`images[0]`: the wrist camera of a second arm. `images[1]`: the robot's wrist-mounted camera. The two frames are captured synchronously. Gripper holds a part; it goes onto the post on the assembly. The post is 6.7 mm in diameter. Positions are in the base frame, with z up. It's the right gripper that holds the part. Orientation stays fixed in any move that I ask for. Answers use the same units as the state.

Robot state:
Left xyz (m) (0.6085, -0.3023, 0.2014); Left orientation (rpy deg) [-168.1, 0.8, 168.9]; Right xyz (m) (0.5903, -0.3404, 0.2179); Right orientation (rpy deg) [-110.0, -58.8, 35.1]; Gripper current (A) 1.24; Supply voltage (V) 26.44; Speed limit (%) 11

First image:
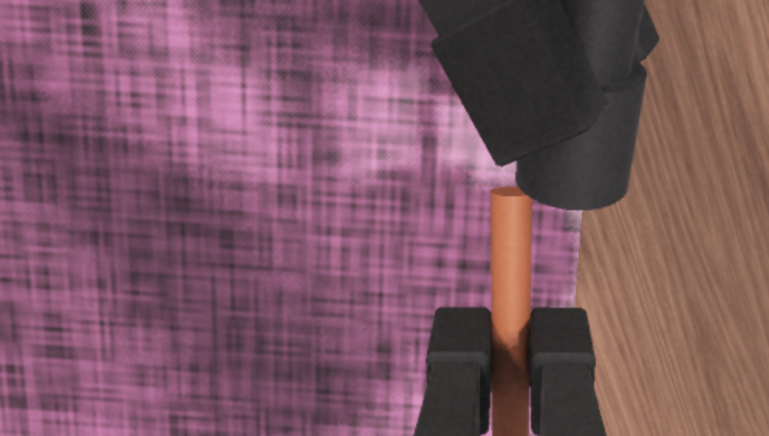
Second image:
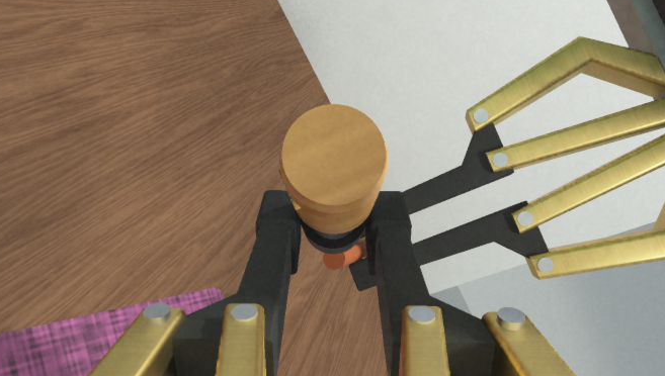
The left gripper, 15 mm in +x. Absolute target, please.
(0.6235, -0.3023, 0.2014)
